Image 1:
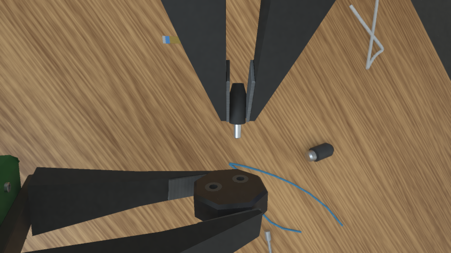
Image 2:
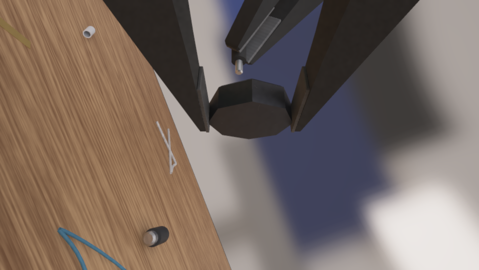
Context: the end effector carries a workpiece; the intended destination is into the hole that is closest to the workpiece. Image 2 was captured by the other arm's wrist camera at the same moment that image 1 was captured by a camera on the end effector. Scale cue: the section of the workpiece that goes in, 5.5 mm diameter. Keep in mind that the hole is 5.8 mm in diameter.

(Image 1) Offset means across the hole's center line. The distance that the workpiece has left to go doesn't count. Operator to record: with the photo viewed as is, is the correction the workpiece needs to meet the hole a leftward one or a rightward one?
Rightward
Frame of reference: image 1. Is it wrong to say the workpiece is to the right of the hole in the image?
Yes
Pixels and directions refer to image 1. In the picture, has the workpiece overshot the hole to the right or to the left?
It has overshot to the left.
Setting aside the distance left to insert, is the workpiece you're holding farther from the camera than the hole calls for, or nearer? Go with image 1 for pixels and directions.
Farther
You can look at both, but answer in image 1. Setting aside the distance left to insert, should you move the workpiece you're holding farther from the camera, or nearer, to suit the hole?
Nearer
